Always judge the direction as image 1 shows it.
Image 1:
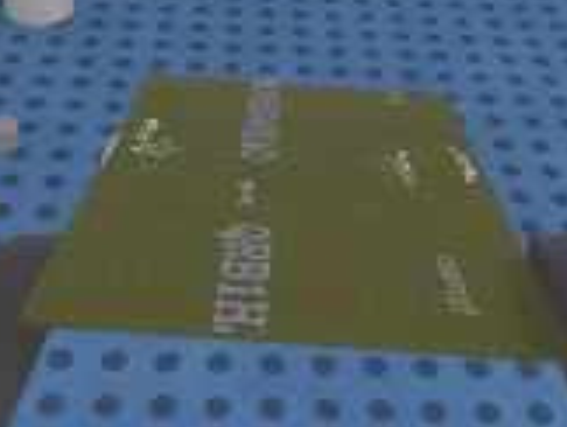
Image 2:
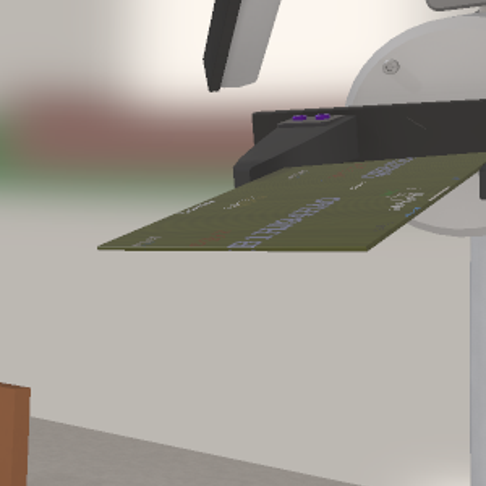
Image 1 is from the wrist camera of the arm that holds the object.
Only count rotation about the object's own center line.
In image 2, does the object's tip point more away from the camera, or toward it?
toward
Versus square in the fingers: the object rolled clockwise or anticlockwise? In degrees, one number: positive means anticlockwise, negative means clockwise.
-4
